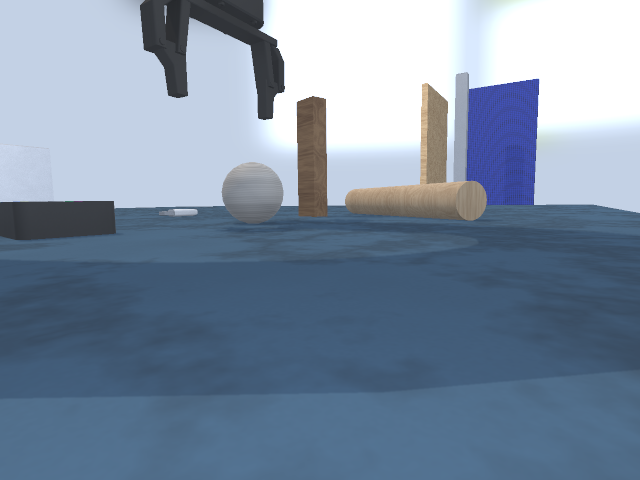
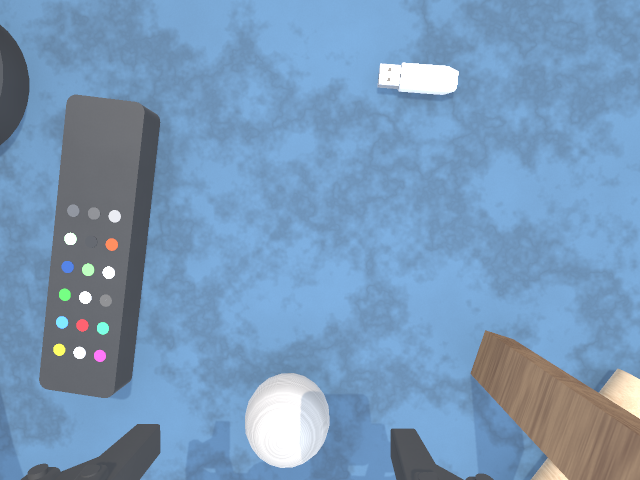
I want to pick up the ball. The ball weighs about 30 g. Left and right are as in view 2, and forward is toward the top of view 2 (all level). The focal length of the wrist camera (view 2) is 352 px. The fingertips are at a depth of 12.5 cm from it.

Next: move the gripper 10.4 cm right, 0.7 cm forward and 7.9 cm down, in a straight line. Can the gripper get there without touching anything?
No

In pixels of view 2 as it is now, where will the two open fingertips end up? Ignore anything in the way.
(406, 347) and (553, 349)

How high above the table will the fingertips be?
1.0 cm

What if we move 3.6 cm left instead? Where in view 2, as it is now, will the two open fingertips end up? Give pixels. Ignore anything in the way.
(64, 436) and (289, 441)

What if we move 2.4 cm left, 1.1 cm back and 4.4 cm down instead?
(157, 405) and (326, 408)

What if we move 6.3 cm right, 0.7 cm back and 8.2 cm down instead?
(335, 368) and (477, 369)

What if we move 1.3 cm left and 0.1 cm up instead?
(122, 440) and (353, 445)

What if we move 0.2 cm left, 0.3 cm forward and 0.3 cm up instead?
(149, 434) and (385, 439)
